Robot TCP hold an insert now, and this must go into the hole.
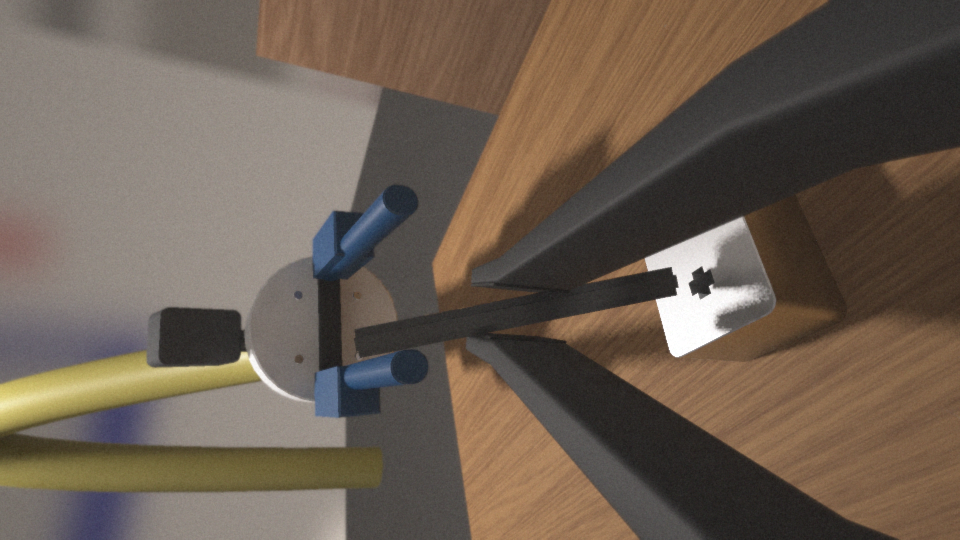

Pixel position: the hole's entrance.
[701, 282]
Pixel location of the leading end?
[672, 281]
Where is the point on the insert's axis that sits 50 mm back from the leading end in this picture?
[482, 318]
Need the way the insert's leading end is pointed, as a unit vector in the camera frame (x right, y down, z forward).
[0.98, -0.19, 0.01]
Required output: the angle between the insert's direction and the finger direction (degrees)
111 deg
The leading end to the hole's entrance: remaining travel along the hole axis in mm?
9.0 mm
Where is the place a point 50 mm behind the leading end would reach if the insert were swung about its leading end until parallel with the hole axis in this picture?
[496, 257]
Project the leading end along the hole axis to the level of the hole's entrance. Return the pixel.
[698, 284]
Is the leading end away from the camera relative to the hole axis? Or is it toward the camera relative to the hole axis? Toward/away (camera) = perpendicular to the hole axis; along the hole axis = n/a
Away
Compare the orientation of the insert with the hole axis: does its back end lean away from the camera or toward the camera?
Away
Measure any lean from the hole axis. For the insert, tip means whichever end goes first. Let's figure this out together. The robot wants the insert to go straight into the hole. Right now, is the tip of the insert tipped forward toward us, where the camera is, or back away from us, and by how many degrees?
Forward toward us, 21 degrees.
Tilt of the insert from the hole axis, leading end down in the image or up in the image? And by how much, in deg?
Up, 19 deg
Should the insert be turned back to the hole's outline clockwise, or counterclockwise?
counterclockwise
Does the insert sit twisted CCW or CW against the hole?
It sits twisted 26° CW.
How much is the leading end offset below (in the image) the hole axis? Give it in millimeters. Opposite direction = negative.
0.6
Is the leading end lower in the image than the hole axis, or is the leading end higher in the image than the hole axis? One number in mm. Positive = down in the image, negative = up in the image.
0.6
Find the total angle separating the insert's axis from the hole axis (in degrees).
28 deg
